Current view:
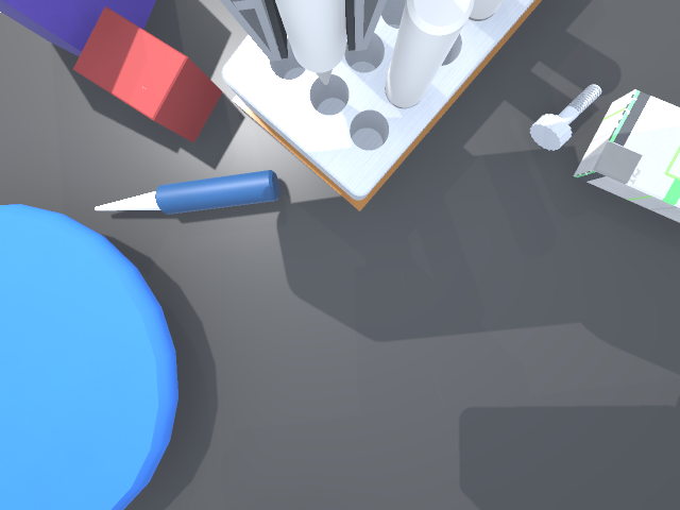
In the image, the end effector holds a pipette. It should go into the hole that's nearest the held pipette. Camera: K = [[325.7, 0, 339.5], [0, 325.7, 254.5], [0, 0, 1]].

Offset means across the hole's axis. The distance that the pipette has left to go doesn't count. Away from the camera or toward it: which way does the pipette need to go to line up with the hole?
toward
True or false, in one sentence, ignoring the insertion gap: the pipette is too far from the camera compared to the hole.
True, it is too far from the camera.
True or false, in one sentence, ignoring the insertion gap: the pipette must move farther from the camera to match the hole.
False, it must not move farther from the camera.
